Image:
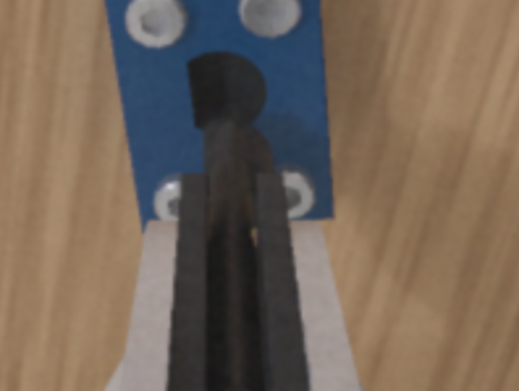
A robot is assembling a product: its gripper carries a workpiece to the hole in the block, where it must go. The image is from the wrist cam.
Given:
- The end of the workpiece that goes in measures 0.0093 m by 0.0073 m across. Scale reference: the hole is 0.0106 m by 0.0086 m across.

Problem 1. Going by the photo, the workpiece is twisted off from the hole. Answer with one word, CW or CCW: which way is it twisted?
CW

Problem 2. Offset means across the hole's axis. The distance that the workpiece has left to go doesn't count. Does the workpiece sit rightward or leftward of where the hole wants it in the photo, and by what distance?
Rightward, 0.8 mm

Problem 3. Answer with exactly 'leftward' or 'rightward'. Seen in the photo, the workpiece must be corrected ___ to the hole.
leftward

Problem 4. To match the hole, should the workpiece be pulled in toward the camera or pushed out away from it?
Pulled in

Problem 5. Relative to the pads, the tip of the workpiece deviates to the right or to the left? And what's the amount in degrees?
0°
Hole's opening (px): [219, 93]
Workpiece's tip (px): [228, 139]
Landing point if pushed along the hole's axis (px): [227, 120]
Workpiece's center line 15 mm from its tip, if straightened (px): [230, 239]
